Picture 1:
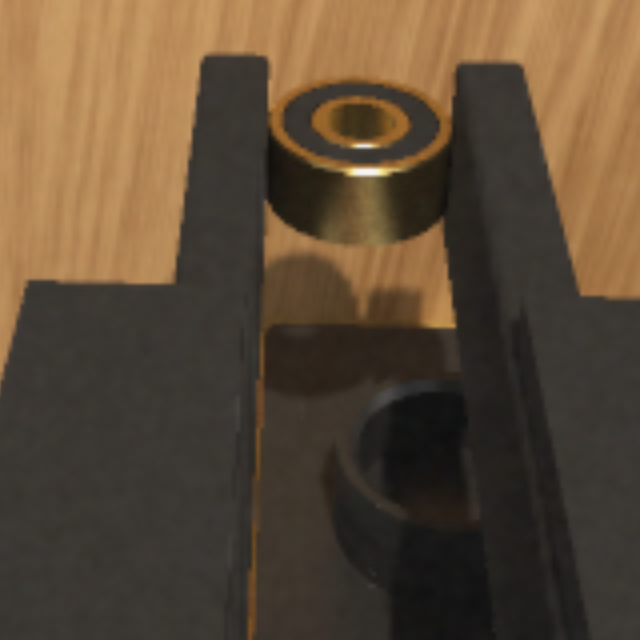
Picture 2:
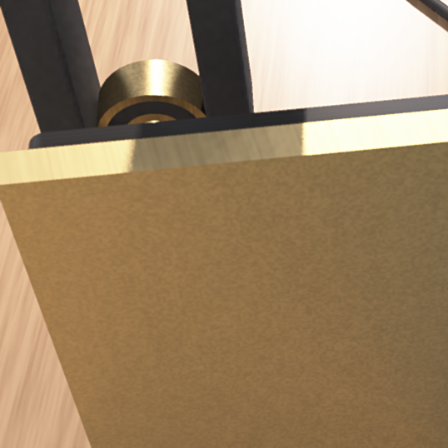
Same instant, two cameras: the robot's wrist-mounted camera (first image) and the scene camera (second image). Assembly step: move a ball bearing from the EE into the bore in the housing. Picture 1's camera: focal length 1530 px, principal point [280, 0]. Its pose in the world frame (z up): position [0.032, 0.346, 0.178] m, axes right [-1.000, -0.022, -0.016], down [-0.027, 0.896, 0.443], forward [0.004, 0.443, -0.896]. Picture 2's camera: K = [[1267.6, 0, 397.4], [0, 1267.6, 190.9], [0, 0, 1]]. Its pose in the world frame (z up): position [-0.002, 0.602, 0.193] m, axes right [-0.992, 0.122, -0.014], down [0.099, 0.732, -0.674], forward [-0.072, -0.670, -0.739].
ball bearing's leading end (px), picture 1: [356, 193]
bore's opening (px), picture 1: [449, 446]
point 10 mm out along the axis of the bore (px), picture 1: [455, 377]
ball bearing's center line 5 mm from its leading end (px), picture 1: [358, 154]
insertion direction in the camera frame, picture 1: [-0.02, 0.90, 0.44]
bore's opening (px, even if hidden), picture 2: [220, 220]
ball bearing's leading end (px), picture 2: [155, 136]
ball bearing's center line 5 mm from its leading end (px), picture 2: [155, 117]
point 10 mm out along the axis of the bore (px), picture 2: [218, 174]
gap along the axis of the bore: 28.5 mm
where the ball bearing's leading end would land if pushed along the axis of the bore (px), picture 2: [154, 261]
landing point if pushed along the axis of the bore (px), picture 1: [346, 394]
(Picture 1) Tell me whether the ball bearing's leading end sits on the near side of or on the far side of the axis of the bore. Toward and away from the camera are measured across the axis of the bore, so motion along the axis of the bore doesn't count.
far side
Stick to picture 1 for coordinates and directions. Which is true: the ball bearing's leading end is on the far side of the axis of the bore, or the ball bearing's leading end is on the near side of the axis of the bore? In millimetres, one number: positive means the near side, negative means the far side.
-7.1
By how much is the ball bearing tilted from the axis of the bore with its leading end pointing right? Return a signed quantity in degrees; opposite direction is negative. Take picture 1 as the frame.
0
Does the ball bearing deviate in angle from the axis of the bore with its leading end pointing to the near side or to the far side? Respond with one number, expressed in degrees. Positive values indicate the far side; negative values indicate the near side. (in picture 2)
0
